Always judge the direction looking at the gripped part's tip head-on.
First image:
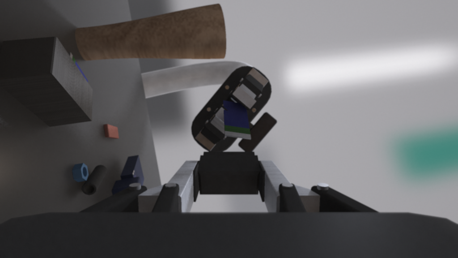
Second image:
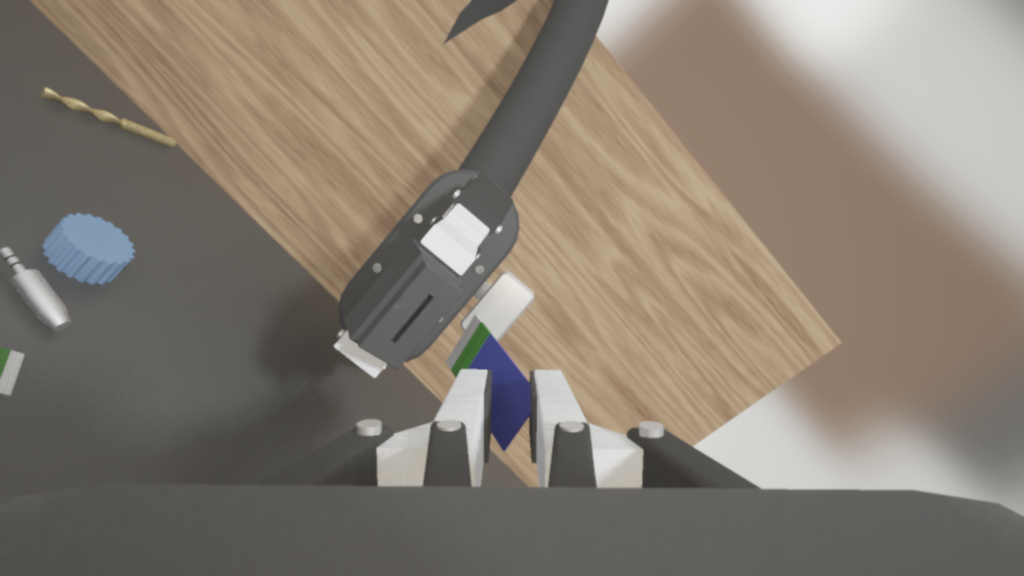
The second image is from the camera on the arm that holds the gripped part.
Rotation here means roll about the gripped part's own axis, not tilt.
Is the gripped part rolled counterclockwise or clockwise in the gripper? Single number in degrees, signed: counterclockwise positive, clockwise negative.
+36

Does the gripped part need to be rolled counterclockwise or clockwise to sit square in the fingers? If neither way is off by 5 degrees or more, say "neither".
Clockwise
